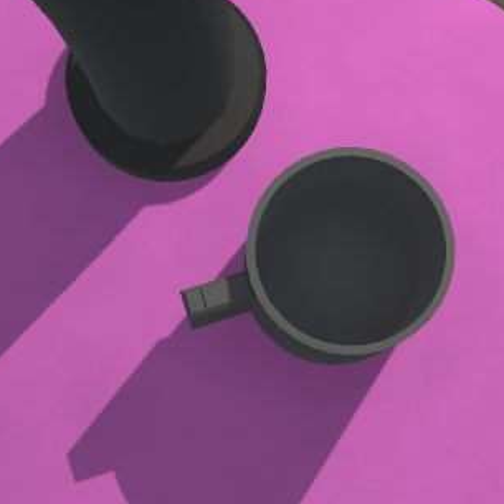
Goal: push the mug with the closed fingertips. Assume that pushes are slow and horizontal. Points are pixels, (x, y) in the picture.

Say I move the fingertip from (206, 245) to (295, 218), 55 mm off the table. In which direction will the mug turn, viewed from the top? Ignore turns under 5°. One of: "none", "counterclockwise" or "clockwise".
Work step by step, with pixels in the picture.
In the picture, it goes mostly right.
The center of mass is at (326, 269). Projected to the push's height, it's at (328, 265).
The push's line passes above the center of mass.
Pushing right, above the center of mass, turns it clockwise.
Answer: clockwise
